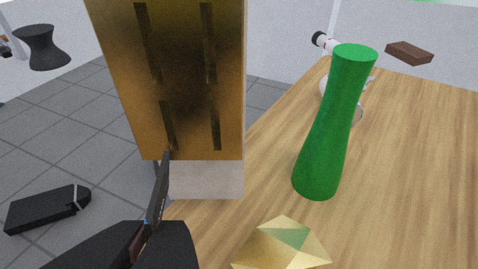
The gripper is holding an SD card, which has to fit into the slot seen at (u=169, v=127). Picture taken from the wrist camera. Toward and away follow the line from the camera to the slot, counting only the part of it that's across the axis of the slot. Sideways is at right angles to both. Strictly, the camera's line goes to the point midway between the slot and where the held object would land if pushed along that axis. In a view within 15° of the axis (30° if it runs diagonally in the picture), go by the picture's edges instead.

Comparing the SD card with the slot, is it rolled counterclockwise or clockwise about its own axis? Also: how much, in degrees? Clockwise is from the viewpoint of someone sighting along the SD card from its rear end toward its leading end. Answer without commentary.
clockwise, 11°

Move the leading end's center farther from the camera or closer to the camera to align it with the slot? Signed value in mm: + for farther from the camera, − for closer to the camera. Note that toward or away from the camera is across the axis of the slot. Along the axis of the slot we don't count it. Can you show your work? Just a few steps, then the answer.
Leading end at [166, 169], slot at [169, 127]
Gap along the axis ≈ 3.7 mm
Pushed straight in, it lands at [168, 163]
Its miss has a component of 34.4 px farther from the camera
Scale that way ≈ 1.67 px/mm
Offset = 34.4 / 1.67 = 20.6 mm
So: -20.6

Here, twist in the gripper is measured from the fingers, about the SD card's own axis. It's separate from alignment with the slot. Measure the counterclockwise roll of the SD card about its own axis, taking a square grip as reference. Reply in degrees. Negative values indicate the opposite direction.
-11

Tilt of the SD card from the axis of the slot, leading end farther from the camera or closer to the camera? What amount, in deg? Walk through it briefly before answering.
If it were straight, the SD card would be seen about 52° from end-on
It's seen about 50° from end-on
Its rear end leans 52 - 50 = 2° closer to the camera, so its leading end points farther from the camera
So: farther, 2°

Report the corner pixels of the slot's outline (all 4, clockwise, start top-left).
[158, 100], [167, 100], [179, 150], [170, 150]

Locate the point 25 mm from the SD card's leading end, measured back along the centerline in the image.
[153, 223]

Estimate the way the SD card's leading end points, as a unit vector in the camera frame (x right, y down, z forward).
[-0.02, -0.65, 0.76]

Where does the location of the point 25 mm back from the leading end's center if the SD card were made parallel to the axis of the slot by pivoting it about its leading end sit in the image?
[151, 223]

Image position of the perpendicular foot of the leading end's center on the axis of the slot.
[167, 134]

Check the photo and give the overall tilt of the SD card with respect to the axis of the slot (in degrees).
2°
